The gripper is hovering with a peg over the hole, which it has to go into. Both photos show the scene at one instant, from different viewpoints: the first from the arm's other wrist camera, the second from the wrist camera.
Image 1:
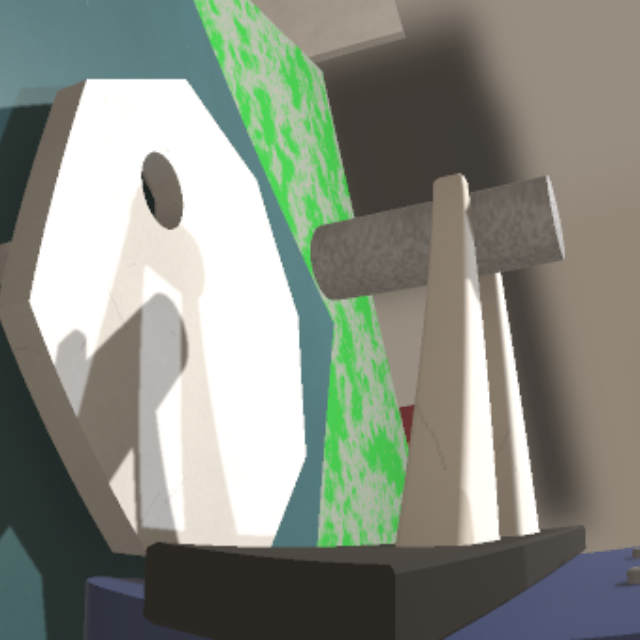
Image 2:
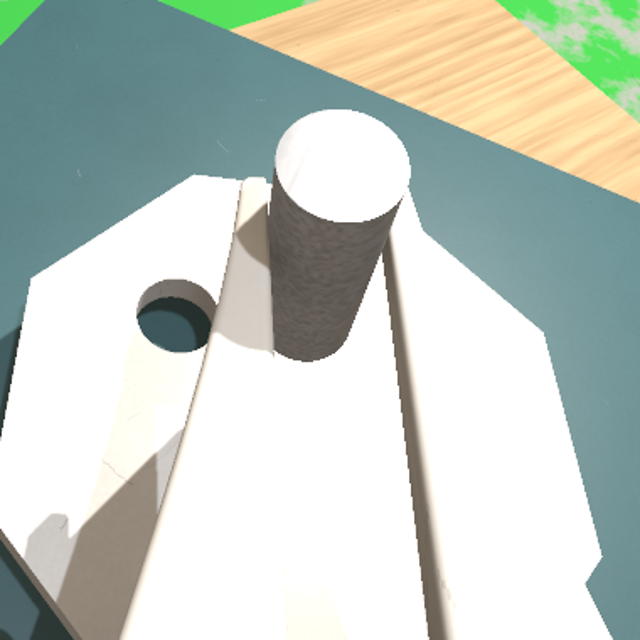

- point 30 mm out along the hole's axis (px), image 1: [312, 149]
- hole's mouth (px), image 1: [163, 190]
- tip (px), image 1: [329, 262]
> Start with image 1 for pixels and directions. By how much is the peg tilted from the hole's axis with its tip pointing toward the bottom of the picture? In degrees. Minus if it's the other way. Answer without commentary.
-1
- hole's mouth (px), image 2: [178, 314]
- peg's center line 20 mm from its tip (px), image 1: [434, 242]
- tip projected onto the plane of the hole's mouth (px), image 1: [198, 290]
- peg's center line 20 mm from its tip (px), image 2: [319, 253]
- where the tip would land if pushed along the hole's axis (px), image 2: [264, 394]
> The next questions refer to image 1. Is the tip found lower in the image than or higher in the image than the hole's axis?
lower
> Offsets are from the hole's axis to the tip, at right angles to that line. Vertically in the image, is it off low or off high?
Low
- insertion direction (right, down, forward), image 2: [-0.16, 0.63, 0.76]
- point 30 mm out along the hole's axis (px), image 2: [204, 215]
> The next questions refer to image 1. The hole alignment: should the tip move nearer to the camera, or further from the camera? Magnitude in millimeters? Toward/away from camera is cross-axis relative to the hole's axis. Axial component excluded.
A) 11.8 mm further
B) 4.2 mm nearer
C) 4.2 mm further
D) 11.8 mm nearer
B
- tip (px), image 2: [303, 315]
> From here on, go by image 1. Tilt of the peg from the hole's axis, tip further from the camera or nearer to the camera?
further
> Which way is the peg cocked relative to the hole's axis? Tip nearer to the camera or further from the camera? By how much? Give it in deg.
12° further
